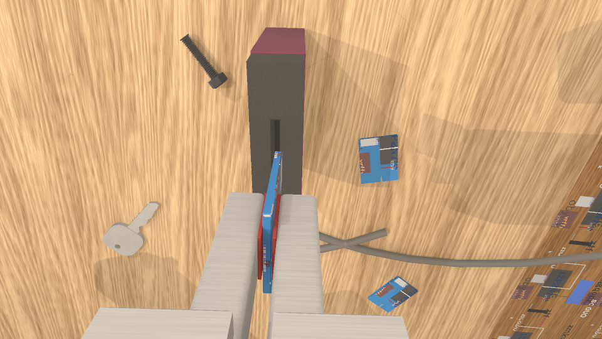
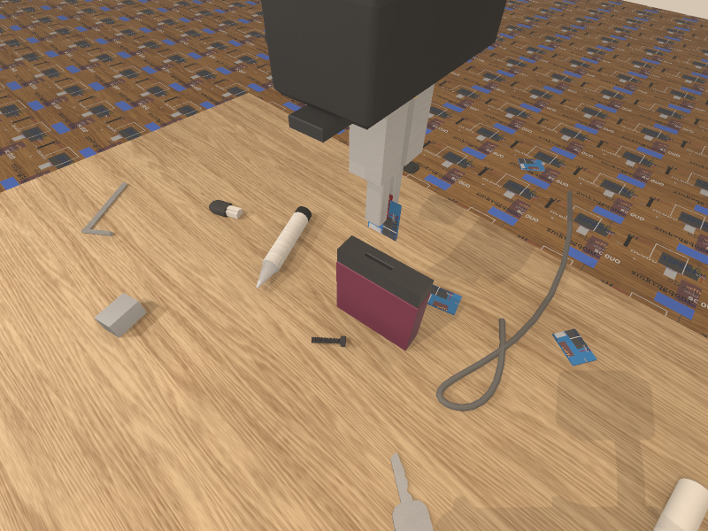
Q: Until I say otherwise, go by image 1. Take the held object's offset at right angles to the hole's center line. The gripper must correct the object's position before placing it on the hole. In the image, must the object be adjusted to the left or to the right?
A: To the left
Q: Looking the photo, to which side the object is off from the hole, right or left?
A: Right
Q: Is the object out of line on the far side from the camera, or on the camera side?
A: On the camera side, 1.8 mm.
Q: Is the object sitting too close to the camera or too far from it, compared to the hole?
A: Too close
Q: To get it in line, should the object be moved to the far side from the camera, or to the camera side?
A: To the far side from the camera, 1.8 mm.
